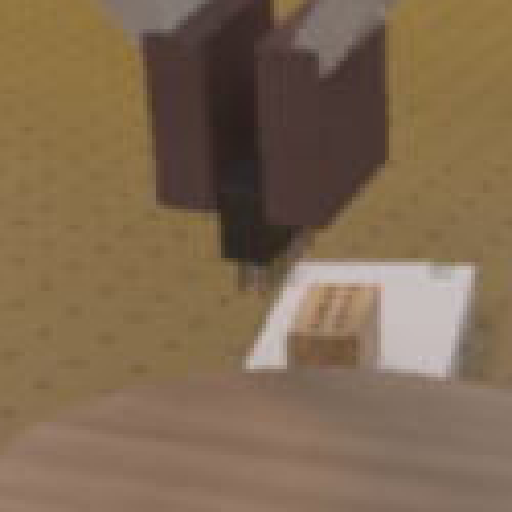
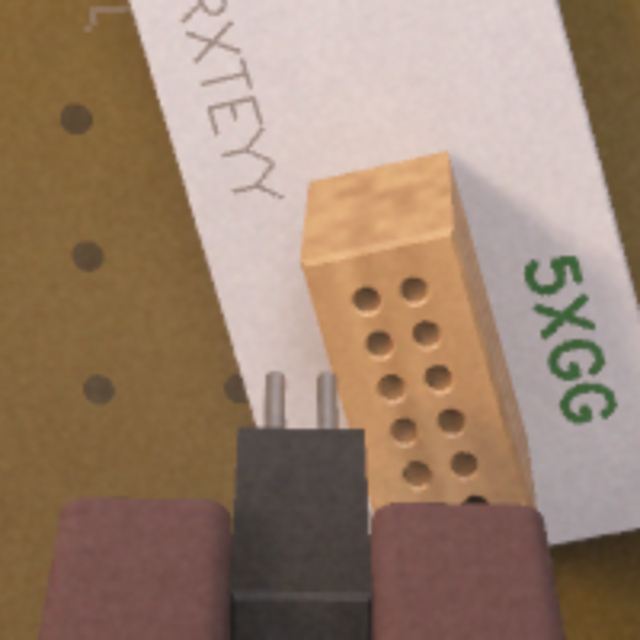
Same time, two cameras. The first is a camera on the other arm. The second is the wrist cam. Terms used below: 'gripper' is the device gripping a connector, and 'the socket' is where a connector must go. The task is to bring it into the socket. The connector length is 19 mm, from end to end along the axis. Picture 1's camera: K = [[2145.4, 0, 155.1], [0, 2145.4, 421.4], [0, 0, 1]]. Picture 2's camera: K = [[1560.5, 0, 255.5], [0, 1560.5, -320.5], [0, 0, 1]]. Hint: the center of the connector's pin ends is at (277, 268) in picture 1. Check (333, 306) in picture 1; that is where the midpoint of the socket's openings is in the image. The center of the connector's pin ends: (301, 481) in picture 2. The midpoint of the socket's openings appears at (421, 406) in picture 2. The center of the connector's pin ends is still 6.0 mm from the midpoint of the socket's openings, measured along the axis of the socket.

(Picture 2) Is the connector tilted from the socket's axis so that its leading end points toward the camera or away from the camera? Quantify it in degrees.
toward, 10 degrees
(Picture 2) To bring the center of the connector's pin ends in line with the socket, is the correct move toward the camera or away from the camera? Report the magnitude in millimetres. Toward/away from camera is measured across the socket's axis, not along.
toward, 2 mm
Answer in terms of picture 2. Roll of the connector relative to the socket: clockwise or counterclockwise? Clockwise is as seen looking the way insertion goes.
clockwise
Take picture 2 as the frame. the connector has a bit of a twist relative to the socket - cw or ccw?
cw
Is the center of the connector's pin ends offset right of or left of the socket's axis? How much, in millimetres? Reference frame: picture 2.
left, 8 mm
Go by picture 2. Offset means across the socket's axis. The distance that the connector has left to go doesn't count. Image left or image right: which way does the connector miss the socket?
Image left
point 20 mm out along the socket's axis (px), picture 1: (330, 182)
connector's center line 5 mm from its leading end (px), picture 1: (276, 240)
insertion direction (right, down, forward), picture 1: [0.05, 0.93, 0.37]
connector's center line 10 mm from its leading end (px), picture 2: (301, 608)
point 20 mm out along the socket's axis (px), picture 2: (427, 608)
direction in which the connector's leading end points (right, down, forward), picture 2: [0.03, -0.32, 0.95]
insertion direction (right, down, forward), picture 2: [0.09, -0.14, 0.99]
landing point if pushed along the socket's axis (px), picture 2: (306, 427)
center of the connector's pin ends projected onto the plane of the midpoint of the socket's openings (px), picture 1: (279, 305)
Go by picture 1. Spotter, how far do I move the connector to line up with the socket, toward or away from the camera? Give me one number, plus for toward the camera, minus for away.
+2 mm
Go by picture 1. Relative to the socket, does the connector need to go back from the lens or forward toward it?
Forward toward the lens, 2 mm.
